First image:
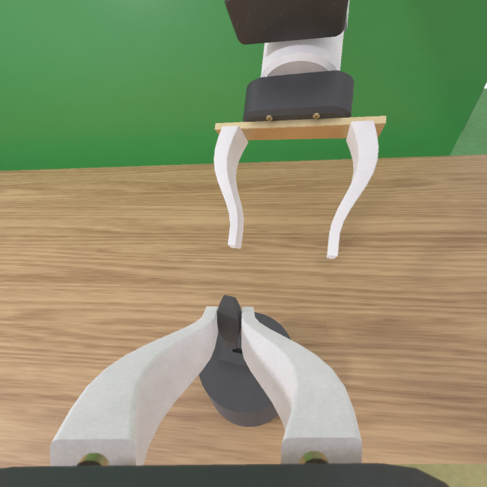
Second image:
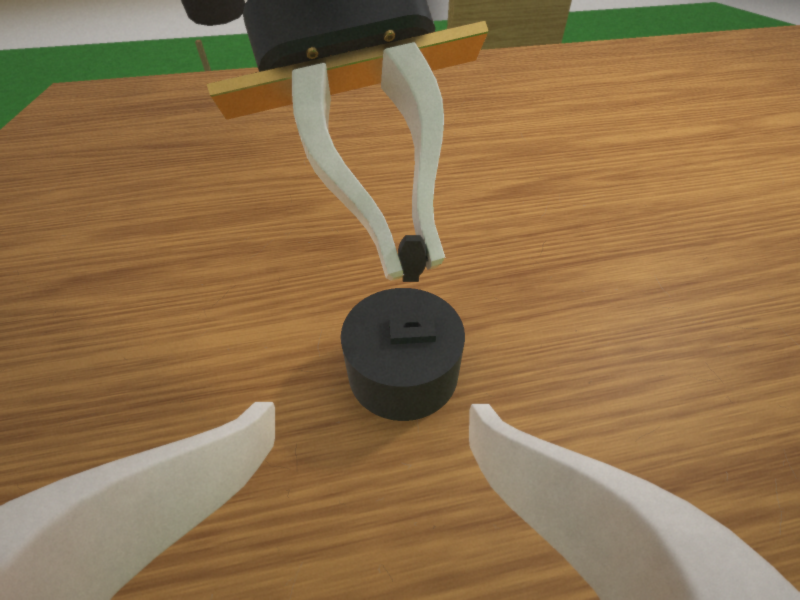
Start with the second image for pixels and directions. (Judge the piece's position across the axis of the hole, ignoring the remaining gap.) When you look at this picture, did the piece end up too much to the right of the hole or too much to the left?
left

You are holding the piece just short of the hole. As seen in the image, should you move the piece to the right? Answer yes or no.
Yes

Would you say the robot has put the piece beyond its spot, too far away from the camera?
Yes

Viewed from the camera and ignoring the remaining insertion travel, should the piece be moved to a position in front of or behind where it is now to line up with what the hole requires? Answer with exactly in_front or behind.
in_front

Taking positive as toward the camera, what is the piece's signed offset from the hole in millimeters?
-9 mm

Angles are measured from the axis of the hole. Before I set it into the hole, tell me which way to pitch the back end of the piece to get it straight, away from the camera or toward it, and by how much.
Away from the camera by 16°
